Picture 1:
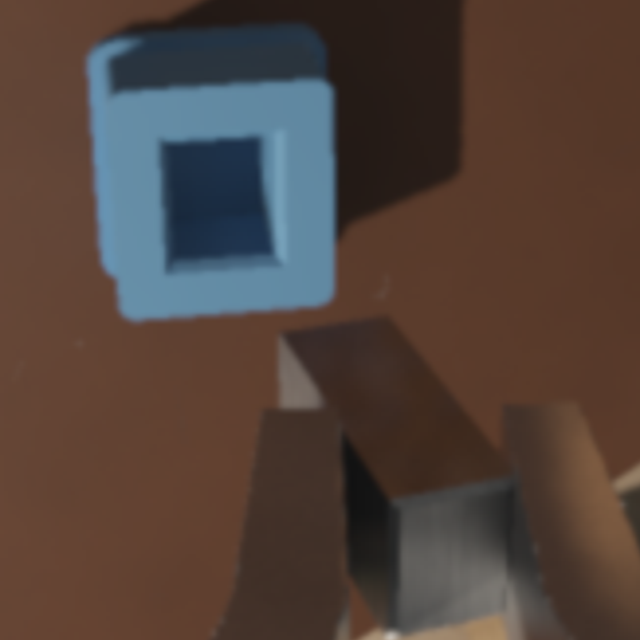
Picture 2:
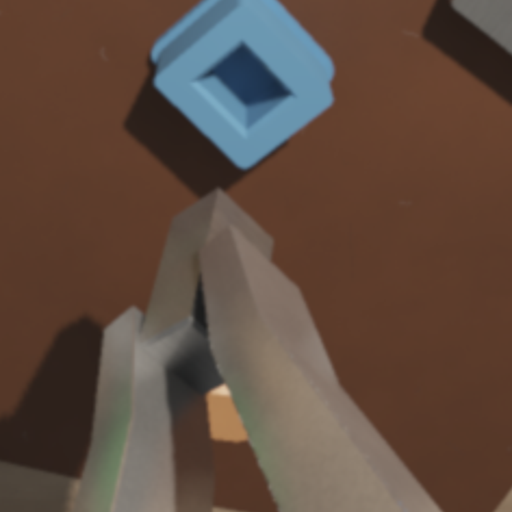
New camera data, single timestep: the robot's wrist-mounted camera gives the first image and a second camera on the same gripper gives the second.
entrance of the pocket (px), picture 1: (223, 202)
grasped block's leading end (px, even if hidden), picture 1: (331, 384)
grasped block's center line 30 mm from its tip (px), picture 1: (430, 529)
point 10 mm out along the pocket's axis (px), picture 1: (231, 231)
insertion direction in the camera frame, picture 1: [-0.13, -0.47, 0.87]
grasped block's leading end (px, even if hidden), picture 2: (223, 226)
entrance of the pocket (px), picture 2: (244, 90)
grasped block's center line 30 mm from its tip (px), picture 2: (201, 335)
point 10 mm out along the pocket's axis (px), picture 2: (244, 107)
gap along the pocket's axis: 54 mm
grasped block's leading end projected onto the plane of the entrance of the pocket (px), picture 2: (225, 106)
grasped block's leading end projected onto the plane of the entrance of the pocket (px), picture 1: (269, 197)
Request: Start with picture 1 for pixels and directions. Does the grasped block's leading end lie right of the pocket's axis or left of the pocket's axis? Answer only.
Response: right
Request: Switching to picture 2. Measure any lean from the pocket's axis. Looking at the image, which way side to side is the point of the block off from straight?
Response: Right
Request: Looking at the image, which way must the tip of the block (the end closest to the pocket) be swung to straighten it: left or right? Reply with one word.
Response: left
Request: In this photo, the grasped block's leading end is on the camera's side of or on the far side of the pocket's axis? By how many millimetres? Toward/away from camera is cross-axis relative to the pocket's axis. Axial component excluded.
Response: far side, 4 mm
